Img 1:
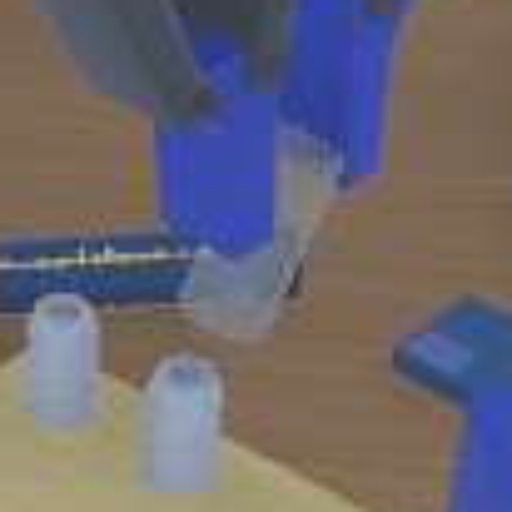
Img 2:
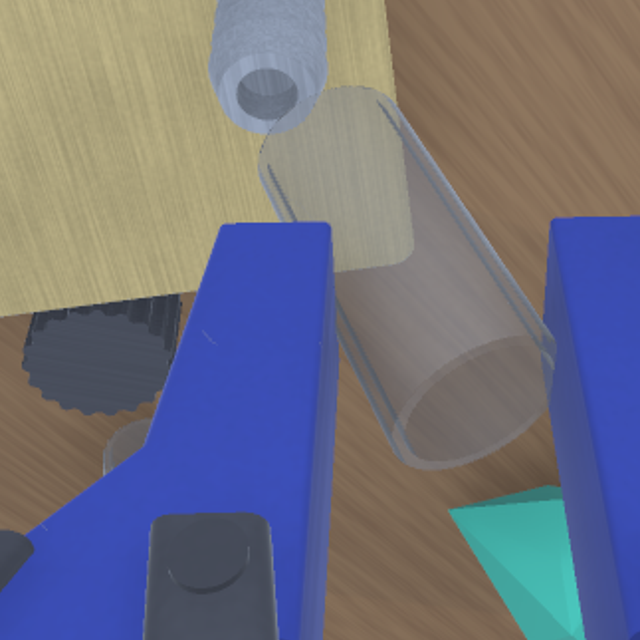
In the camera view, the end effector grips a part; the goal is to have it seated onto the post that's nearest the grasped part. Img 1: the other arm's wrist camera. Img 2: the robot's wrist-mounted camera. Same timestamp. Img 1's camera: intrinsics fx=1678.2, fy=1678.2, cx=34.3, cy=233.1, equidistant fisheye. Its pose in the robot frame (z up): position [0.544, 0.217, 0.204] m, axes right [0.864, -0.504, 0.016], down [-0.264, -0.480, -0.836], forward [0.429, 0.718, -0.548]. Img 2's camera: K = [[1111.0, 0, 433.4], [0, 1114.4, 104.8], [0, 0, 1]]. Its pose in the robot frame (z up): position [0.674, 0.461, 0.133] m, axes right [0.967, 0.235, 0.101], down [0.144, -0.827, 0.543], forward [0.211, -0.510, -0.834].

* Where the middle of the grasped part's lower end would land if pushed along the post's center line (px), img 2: (329, 99)
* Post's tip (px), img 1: (186, 374)
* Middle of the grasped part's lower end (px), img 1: (221, 317)
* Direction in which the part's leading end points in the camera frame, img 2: [-0.42, -0.59, 0.69]
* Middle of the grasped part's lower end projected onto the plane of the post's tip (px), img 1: (217, 360)
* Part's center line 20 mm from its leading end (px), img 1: (267, 215)
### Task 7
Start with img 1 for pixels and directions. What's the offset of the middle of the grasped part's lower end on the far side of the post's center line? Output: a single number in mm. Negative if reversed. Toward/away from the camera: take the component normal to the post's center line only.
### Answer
4.5
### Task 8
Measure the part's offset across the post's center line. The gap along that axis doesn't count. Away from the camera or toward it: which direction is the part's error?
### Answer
Away from the camera.
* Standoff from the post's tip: 9.1 mm
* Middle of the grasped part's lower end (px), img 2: (331, 147)
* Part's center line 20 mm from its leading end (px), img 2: (411, 284)
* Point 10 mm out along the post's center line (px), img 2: (264, 147)
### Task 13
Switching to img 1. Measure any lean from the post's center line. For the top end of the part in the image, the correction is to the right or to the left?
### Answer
left
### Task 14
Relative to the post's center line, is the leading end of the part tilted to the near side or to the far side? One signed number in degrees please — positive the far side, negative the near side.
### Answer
-11
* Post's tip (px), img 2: (267, 94)
